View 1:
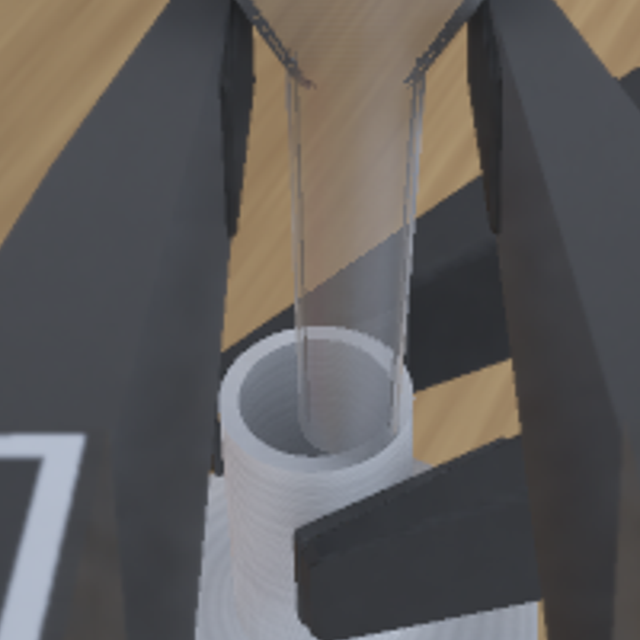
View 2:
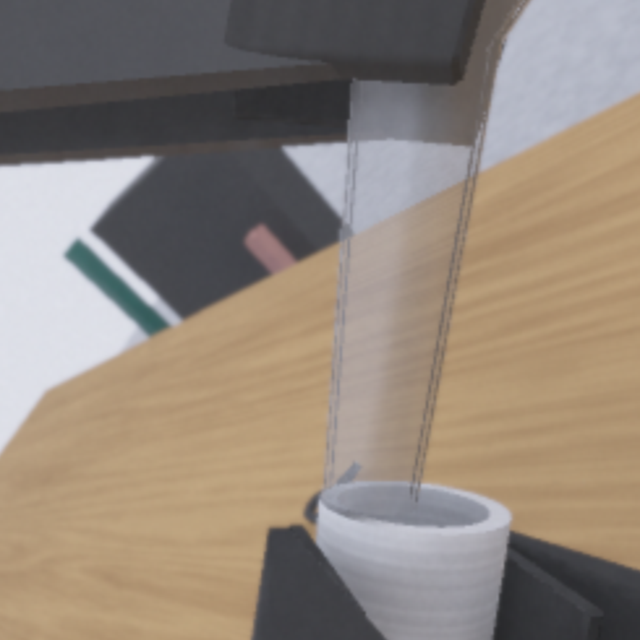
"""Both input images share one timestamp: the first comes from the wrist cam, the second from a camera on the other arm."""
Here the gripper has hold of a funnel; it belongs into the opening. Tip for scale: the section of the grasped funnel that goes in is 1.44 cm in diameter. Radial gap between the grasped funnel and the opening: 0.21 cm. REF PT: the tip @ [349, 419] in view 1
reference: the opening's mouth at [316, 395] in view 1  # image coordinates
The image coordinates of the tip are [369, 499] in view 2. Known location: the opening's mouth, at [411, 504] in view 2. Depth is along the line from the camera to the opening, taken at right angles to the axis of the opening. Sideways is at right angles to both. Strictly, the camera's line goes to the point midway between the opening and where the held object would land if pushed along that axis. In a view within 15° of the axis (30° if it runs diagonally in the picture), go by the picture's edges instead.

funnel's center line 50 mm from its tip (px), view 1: [356, 59]

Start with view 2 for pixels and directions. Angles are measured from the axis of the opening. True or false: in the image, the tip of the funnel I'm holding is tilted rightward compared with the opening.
False
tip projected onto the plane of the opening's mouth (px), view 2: [368, 507]
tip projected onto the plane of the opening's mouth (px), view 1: [349, 425]
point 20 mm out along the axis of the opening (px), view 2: [428, 348]
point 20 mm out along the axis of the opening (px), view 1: [311, 269]

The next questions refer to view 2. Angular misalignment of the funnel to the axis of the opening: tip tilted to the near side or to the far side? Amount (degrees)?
far side, 2°
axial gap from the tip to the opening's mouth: 1 mm
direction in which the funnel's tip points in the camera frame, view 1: [-0.03, 0.87, 0.49]
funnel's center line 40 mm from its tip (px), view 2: [412, 154]

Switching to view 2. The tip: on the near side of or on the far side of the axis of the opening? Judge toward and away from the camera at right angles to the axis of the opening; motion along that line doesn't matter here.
near side

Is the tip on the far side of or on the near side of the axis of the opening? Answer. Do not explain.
near side

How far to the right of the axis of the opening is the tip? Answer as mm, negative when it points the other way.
-5

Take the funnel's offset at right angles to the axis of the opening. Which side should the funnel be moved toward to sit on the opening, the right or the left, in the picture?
right

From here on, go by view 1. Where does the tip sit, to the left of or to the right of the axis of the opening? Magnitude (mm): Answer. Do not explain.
right, 4 mm

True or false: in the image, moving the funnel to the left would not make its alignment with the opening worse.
True
